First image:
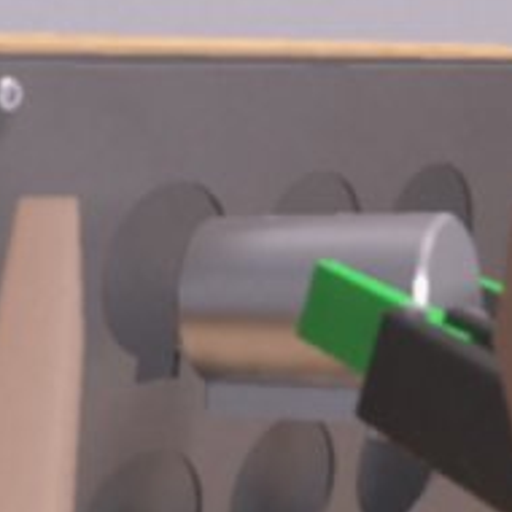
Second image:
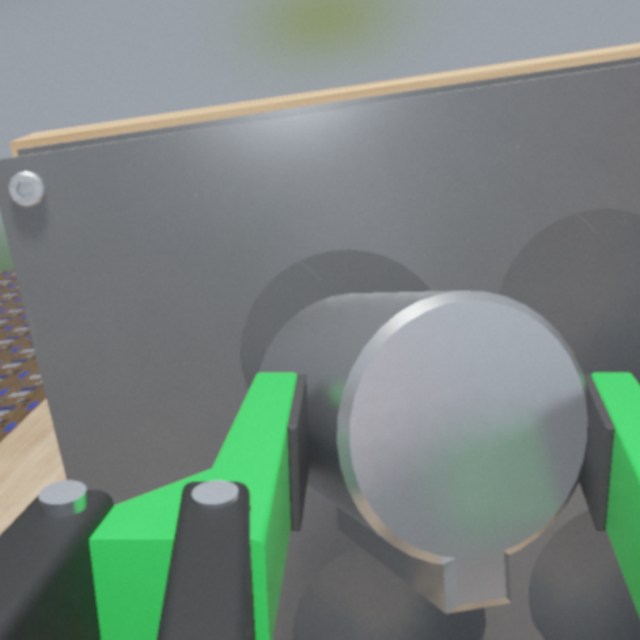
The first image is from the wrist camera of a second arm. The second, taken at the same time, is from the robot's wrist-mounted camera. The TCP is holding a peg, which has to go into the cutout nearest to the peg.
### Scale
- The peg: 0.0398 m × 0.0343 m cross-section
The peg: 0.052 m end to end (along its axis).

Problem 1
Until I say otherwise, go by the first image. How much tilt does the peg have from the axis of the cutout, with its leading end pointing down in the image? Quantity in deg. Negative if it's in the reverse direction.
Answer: 15.8
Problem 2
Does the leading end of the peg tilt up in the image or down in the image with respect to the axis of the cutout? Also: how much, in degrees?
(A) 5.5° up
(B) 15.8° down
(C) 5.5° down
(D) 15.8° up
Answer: B
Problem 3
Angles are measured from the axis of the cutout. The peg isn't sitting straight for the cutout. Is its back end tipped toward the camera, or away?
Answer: Away
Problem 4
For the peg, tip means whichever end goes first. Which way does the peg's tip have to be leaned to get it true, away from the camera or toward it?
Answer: Away
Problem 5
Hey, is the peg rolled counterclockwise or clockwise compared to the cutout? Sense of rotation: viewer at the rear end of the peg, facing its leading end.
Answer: Clockwise
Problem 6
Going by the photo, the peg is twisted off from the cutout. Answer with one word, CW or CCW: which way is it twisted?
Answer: CW
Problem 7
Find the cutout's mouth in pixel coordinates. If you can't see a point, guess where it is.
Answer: (168, 270)
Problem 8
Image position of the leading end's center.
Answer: (213, 300)
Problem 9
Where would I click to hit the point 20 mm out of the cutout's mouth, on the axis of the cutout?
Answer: (237, 293)
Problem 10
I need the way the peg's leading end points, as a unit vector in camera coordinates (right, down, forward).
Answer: [-0.86, 0.07, 0.50]
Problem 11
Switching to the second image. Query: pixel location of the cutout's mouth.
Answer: (346, 352)
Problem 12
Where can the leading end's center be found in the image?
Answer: (353, 393)
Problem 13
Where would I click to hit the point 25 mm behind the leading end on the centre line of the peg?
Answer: (401, 408)
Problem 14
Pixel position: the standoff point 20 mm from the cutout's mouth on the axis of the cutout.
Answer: (353, 388)
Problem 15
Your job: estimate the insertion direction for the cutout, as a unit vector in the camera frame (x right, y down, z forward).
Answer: [-0.10, -0.26, 0.96]
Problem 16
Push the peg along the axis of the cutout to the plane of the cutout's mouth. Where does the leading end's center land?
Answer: (348, 368)
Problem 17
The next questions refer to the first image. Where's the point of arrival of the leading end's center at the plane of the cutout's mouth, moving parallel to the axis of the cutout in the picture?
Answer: (166, 284)
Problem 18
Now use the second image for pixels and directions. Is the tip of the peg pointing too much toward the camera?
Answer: No
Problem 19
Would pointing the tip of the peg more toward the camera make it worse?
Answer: No
